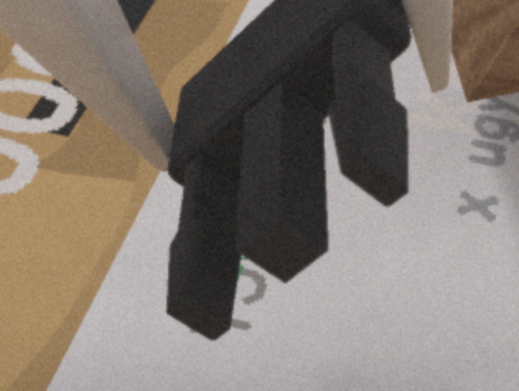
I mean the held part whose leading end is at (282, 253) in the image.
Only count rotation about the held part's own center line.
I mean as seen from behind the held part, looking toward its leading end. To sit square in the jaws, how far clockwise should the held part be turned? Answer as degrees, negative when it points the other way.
-27
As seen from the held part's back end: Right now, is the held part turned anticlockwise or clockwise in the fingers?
clockwise
